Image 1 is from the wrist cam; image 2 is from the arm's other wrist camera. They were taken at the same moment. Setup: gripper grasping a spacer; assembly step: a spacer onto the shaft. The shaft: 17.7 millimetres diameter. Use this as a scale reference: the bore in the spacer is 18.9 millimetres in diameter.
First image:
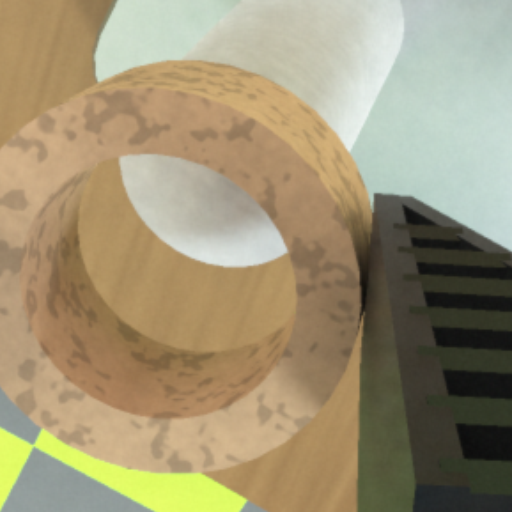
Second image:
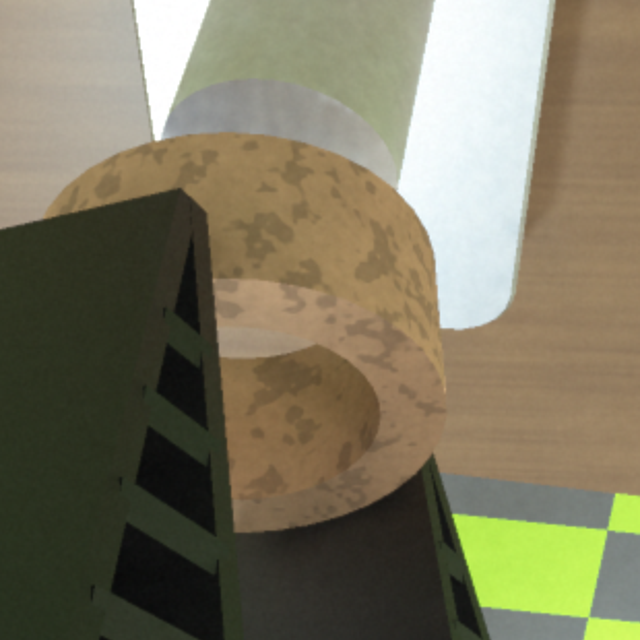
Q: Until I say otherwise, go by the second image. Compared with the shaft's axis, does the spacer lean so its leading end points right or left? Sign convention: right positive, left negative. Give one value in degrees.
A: -10
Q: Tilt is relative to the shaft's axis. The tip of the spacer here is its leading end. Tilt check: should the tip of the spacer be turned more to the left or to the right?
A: right
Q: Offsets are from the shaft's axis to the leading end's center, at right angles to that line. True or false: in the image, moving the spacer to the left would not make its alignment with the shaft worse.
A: False
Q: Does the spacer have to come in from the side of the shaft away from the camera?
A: Yes
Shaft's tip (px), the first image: (221, 172)
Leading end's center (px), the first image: (198, 238)
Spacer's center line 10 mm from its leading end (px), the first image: (166, 279)
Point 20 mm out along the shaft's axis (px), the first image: (142, 283)
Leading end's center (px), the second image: (239, 274)
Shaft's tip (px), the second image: (279, 171)
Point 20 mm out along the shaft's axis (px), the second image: (219, 386)
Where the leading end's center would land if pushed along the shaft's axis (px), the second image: (265, 182)
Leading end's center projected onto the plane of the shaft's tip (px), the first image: (230, 191)
